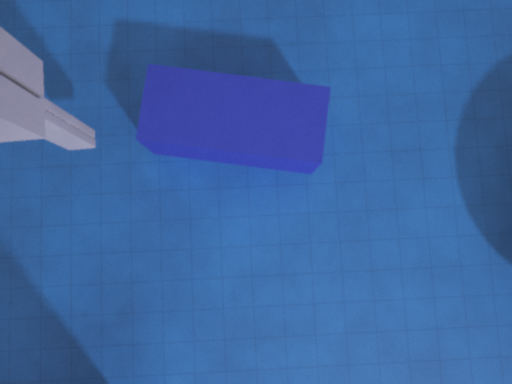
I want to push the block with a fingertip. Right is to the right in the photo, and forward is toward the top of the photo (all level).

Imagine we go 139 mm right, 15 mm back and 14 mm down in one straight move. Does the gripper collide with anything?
Yes
